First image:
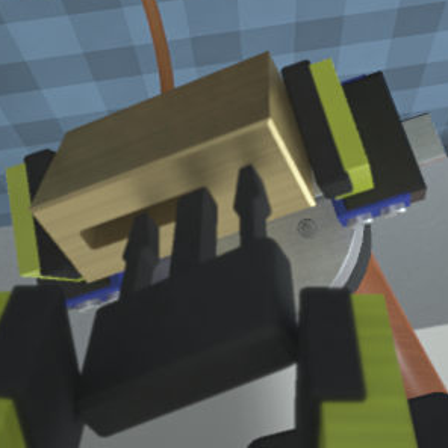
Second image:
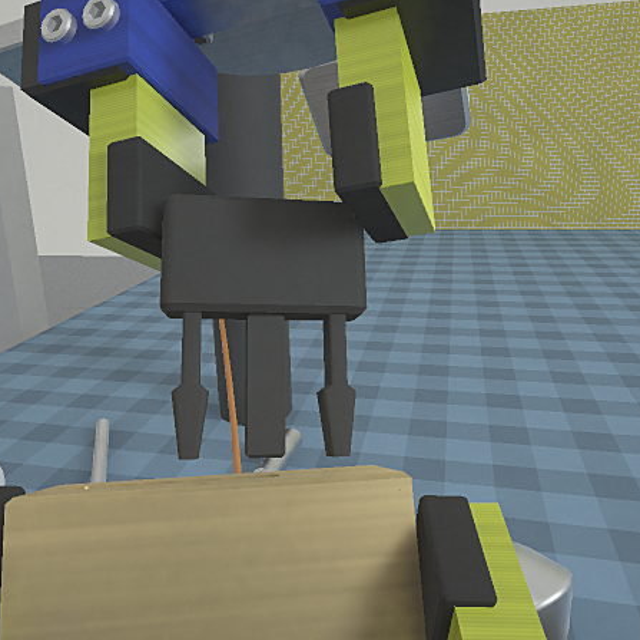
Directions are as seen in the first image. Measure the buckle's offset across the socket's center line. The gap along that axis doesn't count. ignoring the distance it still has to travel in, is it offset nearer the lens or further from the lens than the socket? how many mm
nearer the lens, 8.5 mm
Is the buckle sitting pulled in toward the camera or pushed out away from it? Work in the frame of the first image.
Pulled in toward the camera, 8.5 mm.
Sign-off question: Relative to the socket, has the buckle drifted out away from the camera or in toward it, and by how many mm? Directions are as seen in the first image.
In toward the camera, 8.5 mm
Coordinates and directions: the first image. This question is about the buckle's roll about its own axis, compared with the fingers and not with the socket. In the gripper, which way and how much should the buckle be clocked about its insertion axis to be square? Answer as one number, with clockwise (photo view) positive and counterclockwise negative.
28°
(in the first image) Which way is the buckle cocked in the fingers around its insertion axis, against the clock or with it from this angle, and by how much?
Against the clock, 28°
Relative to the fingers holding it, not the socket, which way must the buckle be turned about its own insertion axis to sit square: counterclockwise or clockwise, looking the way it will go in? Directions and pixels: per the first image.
Clockwise
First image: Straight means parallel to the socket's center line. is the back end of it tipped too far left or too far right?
right
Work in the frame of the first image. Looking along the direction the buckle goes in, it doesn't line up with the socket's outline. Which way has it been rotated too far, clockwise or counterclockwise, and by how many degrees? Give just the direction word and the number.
counterclockwise 4
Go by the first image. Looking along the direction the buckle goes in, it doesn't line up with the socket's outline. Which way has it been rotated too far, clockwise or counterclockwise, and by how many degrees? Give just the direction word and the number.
counterclockwise 4
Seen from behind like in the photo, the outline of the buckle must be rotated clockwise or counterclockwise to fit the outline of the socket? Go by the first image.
clockwise
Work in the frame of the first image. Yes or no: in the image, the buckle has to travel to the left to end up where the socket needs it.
Yes
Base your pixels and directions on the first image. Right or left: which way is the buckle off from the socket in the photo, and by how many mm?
Right, 8.6 mm
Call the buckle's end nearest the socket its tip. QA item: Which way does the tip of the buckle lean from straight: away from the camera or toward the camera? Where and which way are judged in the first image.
The tip leans 2° away from the camera.
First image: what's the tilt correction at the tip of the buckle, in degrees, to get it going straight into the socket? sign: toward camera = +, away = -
+2°
